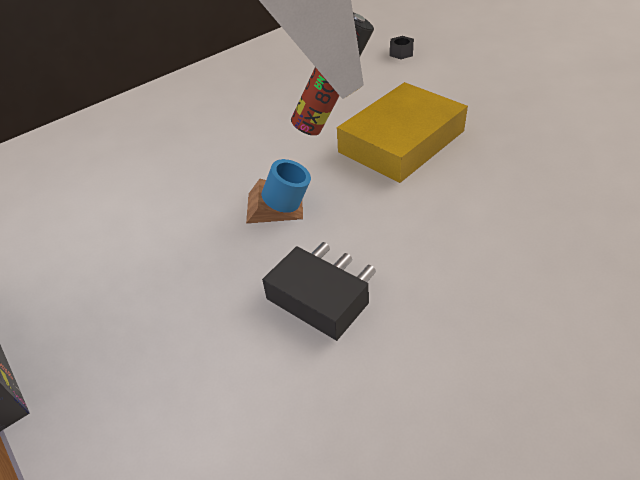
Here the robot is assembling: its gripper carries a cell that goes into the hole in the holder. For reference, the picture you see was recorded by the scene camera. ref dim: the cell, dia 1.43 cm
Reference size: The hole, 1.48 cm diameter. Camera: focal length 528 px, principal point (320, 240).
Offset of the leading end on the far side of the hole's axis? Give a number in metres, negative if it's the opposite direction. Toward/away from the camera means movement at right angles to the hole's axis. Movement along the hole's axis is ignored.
-0.0016

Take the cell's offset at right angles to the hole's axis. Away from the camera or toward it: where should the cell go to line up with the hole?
Away from it

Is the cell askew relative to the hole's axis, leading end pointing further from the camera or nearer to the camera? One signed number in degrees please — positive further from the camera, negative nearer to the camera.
-3

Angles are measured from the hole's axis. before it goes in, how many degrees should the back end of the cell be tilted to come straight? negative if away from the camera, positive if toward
+3°

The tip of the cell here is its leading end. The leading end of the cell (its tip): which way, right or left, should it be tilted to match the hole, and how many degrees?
Right, 4°

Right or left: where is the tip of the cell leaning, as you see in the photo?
left
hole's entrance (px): (291, 172)
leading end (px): (305, 125)
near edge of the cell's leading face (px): (302, 133)
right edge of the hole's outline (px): (305, 178)
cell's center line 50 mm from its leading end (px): (358, 19)
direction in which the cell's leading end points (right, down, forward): [-0.42, 0.68, 0.60]
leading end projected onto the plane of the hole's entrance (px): (286, 173)
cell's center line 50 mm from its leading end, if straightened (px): (348, 17)
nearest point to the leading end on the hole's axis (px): (310, 125)
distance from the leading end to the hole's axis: 0.0025 m
